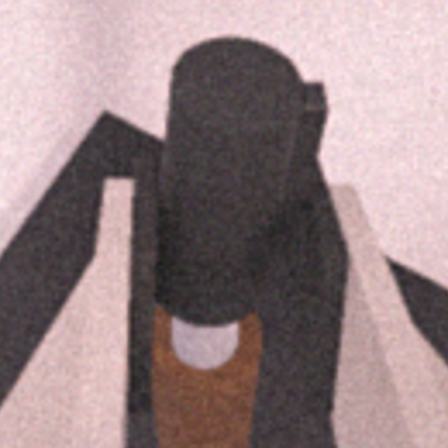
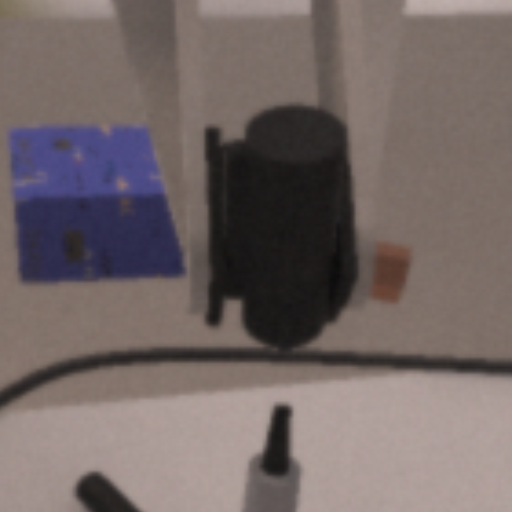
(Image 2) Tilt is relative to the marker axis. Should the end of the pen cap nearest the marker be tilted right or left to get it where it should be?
left

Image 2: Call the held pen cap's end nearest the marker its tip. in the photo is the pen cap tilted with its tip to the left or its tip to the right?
right

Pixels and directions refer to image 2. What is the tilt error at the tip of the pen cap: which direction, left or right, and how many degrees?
Right, 2°

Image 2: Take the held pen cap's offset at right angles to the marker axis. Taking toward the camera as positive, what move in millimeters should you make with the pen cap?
6.7 mm

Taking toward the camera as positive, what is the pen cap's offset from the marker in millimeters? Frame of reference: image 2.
-6.7 mm

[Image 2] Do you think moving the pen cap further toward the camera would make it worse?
No

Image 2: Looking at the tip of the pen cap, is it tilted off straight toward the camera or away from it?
Away

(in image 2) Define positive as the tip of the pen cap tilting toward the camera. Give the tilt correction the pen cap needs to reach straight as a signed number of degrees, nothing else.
15

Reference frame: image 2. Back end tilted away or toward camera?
toward

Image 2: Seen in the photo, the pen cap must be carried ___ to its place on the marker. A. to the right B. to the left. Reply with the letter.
A

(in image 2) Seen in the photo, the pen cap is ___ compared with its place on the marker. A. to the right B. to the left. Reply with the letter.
B
